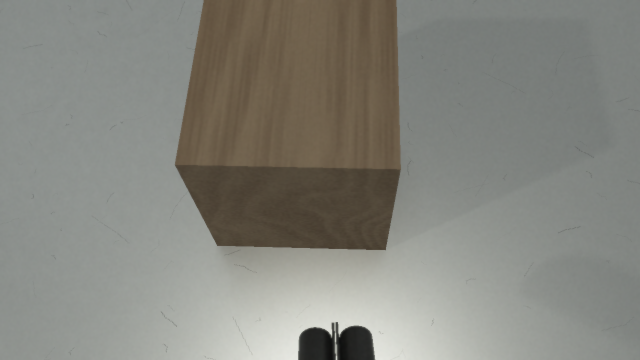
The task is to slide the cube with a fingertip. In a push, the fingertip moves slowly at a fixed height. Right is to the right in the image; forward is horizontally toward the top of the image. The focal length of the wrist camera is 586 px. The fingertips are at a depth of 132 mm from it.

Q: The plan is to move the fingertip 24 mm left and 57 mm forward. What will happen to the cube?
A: It slides, and turns clockwise by about 20° (seen from above).

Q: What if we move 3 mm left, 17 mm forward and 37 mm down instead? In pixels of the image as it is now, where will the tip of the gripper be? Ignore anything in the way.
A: (326, 311)

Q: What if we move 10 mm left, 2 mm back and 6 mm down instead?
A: (294, 356)

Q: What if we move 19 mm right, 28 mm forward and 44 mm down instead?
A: (397, 279)
